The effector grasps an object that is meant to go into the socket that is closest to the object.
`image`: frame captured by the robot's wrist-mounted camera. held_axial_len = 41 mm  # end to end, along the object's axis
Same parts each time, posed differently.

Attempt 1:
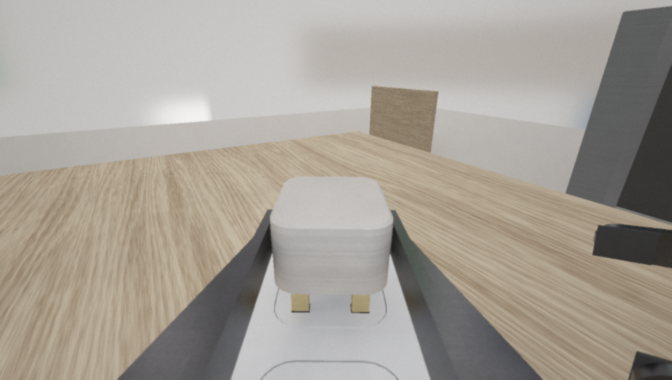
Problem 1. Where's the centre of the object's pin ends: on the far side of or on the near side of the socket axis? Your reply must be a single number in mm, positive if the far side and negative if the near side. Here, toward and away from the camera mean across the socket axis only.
-0.3
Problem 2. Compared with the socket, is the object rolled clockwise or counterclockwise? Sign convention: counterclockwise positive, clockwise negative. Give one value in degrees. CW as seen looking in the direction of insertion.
0
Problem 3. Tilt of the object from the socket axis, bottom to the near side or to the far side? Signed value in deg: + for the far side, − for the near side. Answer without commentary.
0

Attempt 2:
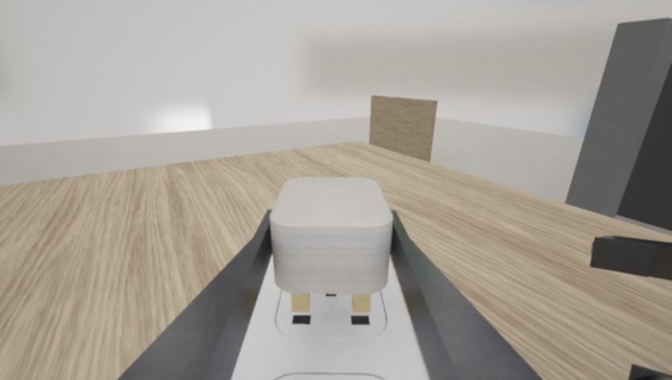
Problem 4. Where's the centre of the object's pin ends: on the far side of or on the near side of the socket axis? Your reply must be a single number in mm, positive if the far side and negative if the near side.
0.0
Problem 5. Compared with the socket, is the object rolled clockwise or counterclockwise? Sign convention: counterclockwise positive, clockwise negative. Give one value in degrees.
0
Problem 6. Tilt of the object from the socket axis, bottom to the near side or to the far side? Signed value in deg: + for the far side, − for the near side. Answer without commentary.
0

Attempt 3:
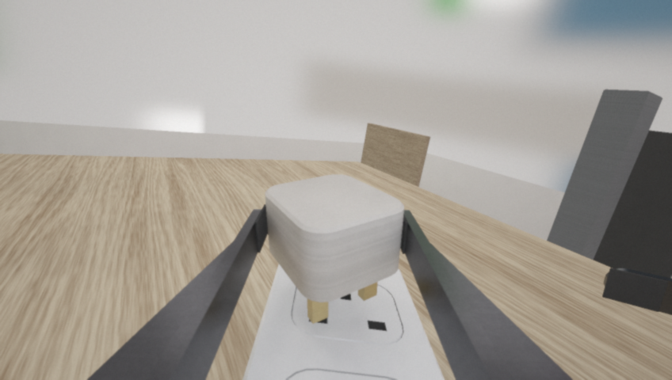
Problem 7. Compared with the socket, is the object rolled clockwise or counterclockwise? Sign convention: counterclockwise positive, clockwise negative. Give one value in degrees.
+31
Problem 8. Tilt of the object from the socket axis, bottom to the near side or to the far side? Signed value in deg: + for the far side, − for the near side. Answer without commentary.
+5

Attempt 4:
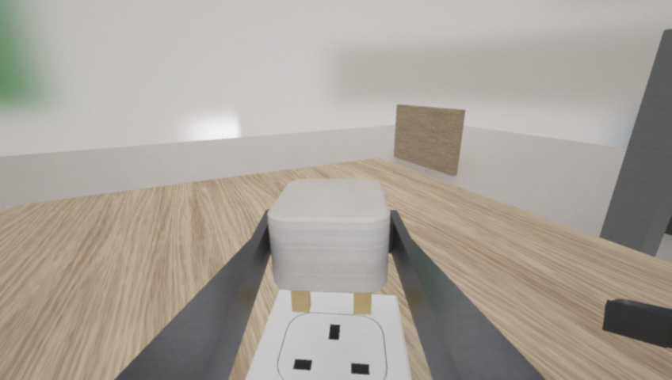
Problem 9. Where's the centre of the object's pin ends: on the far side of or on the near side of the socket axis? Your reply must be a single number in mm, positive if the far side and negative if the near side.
+2.6
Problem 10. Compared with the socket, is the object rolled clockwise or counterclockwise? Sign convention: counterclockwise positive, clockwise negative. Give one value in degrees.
+1
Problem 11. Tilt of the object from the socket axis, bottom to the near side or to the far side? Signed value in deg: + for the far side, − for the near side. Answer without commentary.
-2

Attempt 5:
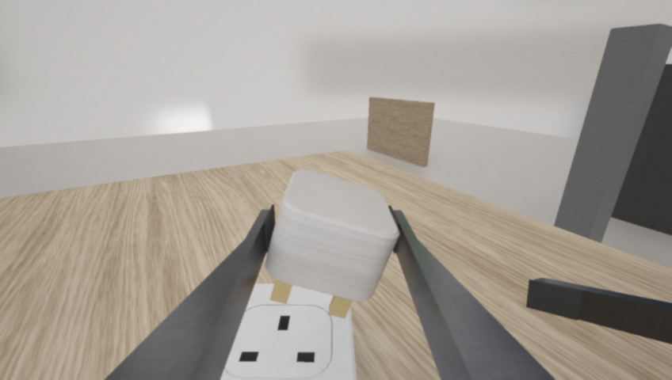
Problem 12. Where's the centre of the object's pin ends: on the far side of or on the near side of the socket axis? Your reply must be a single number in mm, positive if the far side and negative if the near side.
+0.3
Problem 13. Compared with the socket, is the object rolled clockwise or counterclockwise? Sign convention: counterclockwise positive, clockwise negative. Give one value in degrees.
0

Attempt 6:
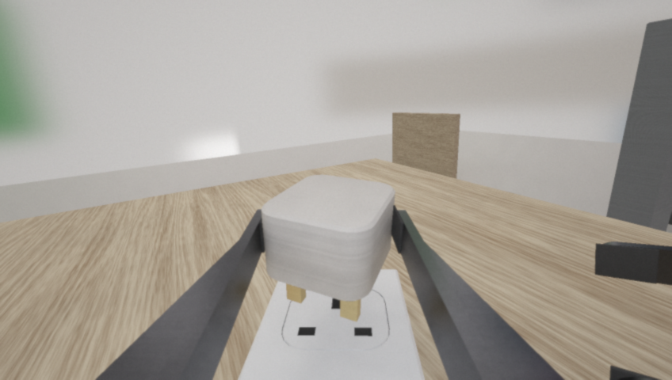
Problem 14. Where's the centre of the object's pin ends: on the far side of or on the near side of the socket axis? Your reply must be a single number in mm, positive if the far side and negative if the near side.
-2.5
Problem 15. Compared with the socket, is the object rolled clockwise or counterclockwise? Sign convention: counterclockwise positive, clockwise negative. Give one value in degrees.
-20
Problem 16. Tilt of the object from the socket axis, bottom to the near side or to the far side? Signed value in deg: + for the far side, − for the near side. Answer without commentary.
+4

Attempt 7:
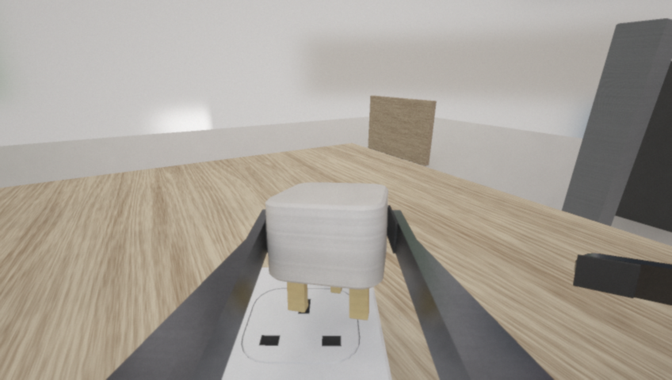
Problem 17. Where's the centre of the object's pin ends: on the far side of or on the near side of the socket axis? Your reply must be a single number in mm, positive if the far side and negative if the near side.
+1.1
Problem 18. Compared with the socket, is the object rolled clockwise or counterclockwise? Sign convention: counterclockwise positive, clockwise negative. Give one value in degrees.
-13
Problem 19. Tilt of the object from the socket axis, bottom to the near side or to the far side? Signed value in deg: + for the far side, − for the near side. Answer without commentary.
-11

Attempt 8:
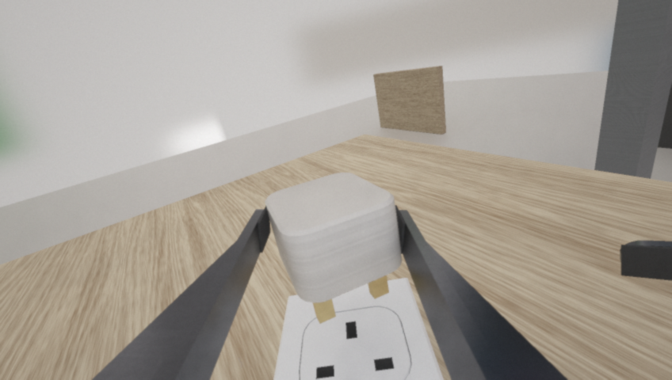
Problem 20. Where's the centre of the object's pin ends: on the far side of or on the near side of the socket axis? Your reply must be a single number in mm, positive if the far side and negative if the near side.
+8.0
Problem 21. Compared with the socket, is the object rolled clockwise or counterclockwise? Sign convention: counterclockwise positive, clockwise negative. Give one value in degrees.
+22
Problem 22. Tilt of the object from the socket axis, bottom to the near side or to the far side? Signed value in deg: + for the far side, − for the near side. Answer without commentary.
-3
